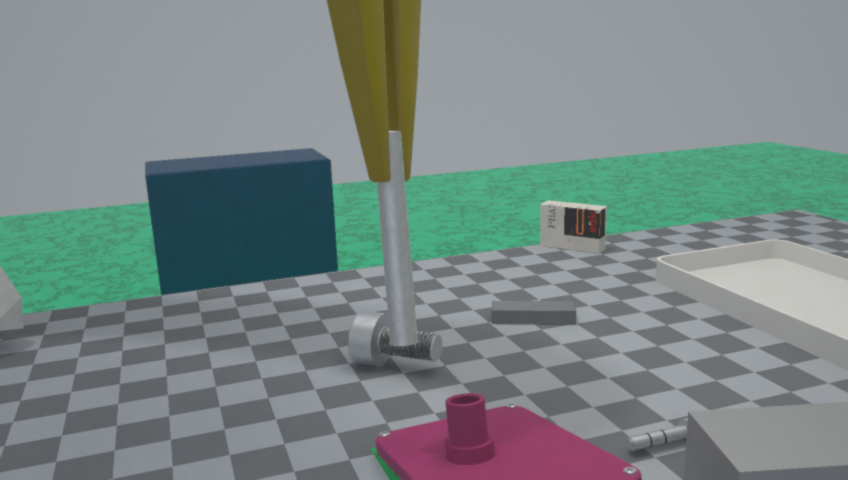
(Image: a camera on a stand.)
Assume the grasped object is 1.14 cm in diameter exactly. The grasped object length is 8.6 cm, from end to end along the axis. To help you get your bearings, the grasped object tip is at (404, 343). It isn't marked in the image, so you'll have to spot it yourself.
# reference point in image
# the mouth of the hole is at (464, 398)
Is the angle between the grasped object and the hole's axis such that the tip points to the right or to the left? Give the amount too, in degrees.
1° left
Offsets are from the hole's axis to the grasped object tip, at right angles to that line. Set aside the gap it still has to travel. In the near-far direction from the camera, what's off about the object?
It's too far from the camera.
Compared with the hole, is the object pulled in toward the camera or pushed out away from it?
Pushed out
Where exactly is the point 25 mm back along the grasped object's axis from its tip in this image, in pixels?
(399, 282)
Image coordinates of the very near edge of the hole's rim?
(465, 403)
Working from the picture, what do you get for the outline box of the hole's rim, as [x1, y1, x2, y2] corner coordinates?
[450, 394, 479, 403]
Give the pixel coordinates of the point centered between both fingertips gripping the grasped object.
(390, 182)
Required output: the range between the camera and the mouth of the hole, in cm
31.2 cm
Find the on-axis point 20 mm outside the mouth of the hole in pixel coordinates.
(460, 350)
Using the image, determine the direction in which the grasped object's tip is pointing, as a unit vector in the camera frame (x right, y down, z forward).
[0.08, 1.00, 0.05]
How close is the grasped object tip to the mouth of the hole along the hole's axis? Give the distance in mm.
24.6 mm
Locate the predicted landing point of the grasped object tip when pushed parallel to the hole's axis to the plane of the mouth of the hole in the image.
(410, 401)
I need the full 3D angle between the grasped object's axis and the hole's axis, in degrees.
3
